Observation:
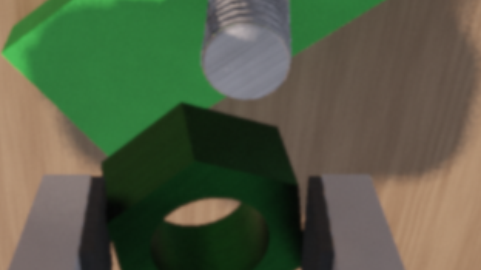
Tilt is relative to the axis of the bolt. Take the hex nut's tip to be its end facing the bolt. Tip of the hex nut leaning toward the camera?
No

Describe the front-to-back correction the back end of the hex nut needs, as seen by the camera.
Leaning away from the camera

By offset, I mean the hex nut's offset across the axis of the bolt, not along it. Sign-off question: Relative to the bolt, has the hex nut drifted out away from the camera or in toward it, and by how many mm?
Out away from the camera, 2 mm

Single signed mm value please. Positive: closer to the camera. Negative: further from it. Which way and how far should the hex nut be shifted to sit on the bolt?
2

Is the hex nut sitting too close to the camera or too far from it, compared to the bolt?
Too far

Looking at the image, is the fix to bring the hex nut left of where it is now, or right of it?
The fix is to bring it right.

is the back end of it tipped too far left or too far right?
right

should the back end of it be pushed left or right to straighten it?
left
